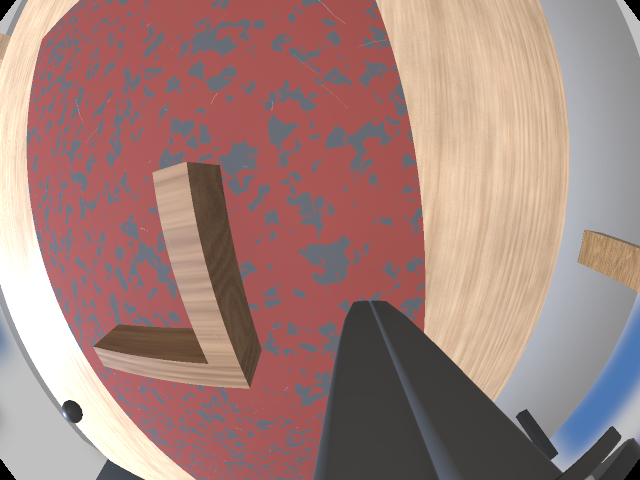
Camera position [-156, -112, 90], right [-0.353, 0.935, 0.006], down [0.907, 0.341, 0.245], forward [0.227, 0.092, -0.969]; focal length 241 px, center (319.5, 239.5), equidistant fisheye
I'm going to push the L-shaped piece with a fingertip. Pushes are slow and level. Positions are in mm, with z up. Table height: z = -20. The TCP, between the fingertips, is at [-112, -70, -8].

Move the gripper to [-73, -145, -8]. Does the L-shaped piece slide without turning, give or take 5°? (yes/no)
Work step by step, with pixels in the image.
The push goes from [369, 304] to [203, 317].
In the image, it goes mostly left.
The center of mass is at [179, 322]. Projected to the push's height, it's at [183, 318].
The push's line passes through the center of mass.
Pushing left, through the center of mass, slides it with almost no turn.
Answer: yes
